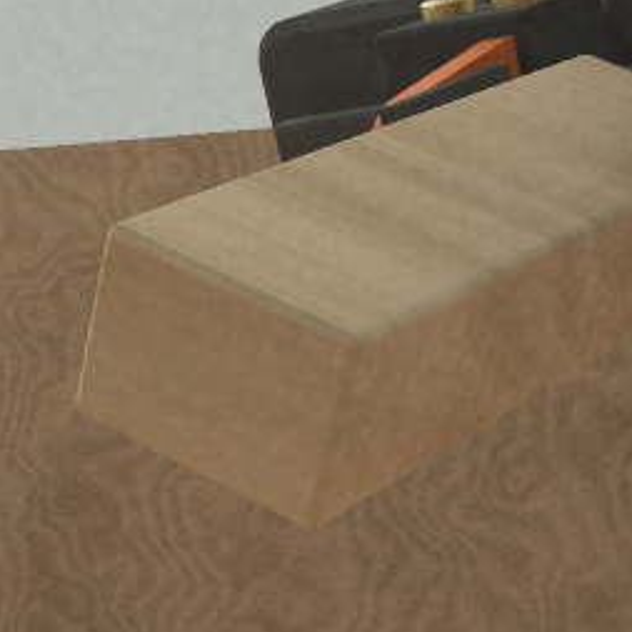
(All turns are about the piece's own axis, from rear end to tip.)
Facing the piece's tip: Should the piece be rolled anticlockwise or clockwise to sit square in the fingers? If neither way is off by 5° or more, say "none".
anticlockwise
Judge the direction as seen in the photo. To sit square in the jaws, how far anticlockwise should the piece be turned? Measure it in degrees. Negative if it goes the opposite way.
+28
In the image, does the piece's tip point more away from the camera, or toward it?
toward
